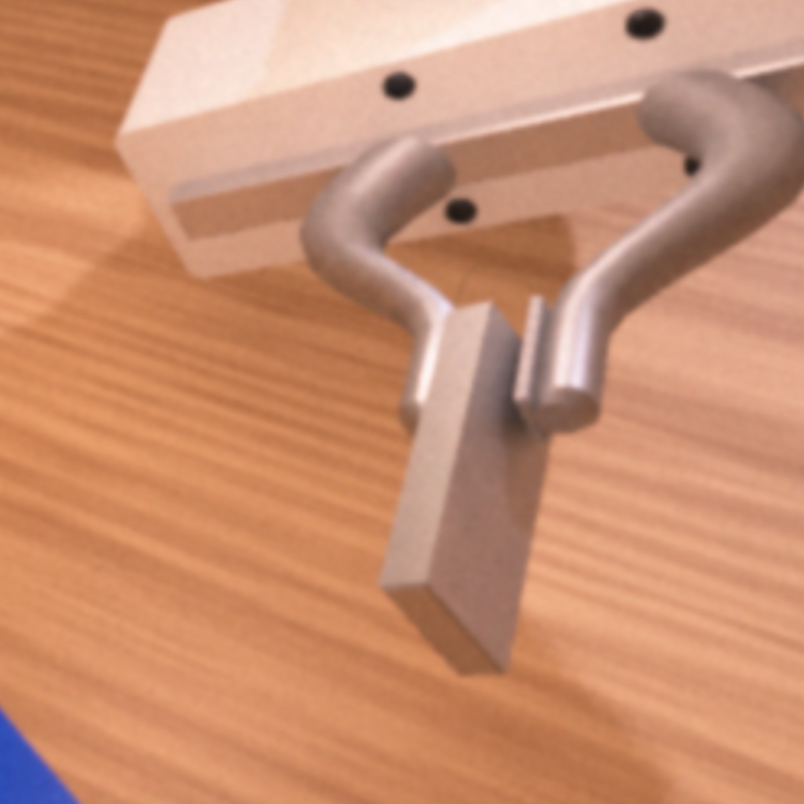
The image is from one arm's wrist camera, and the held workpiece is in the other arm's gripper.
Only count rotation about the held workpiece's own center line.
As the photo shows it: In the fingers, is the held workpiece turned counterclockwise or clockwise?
counterclockwise
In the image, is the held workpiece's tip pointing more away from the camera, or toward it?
toward
